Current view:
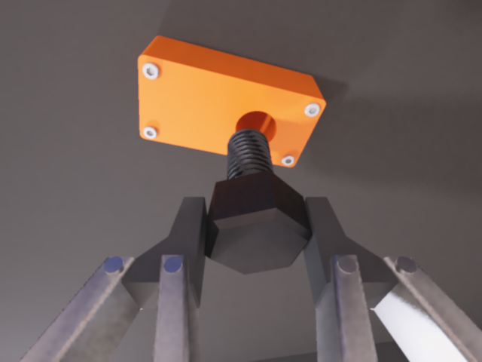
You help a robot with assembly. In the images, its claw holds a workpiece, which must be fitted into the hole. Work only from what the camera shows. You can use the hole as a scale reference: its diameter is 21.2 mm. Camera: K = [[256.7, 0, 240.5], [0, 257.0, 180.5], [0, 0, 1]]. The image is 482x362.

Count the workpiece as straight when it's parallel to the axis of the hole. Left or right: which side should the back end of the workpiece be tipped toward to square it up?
Left

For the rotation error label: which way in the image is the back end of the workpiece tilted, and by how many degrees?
Right, 2°

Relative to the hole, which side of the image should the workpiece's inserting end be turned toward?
Right

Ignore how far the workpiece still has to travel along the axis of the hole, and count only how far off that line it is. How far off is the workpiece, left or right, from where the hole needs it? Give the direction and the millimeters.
4 mm left

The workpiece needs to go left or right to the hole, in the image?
Right
